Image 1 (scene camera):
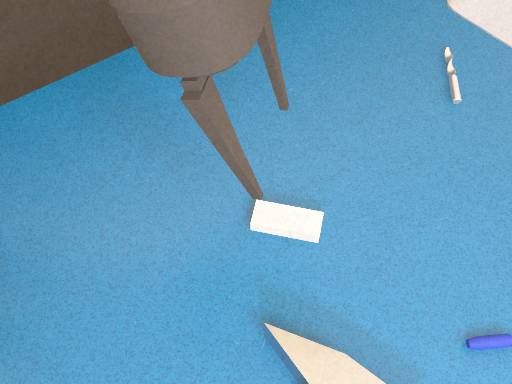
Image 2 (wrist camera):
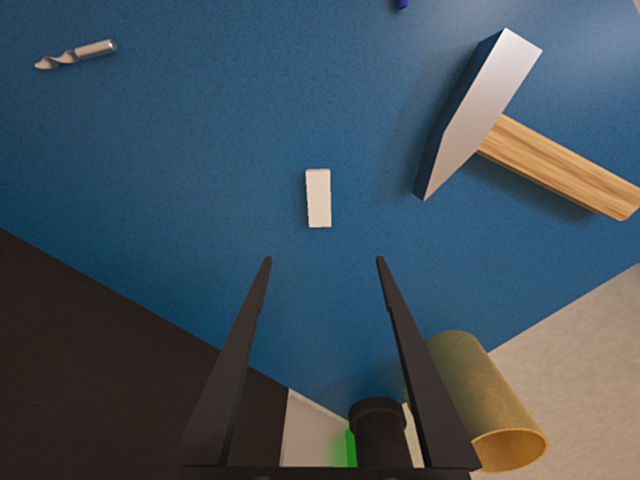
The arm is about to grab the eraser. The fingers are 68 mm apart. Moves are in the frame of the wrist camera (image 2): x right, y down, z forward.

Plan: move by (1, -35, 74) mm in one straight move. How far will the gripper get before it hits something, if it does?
All the way
